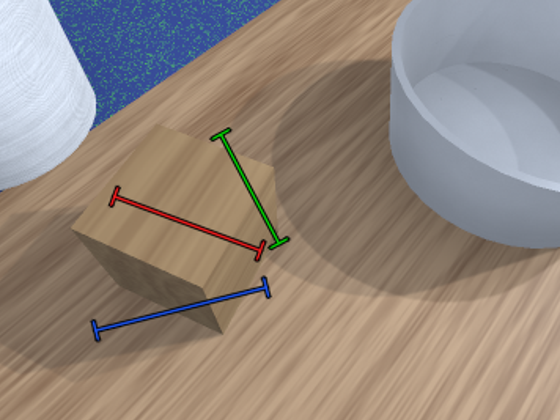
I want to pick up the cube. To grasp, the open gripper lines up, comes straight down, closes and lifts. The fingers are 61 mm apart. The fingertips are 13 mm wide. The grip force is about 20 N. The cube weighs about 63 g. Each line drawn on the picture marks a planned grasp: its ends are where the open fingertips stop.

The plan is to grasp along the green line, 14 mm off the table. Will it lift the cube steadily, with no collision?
No
